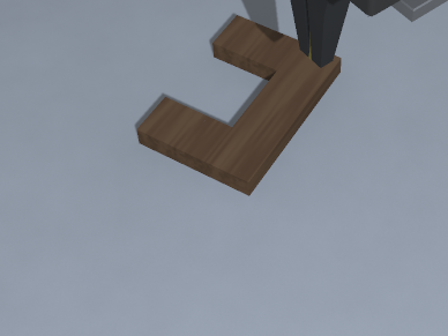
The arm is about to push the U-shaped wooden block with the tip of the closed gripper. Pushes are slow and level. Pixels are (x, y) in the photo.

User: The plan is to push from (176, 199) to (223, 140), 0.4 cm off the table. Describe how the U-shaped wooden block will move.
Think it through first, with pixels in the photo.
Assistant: In the photo, it goes mostly up.
The center of mass is at (251, 103).
The push's line passes through the center of mass.
Pushing up, through the center of mass, slides it with almost no turn.
Answer: It slides along with almost no turn.
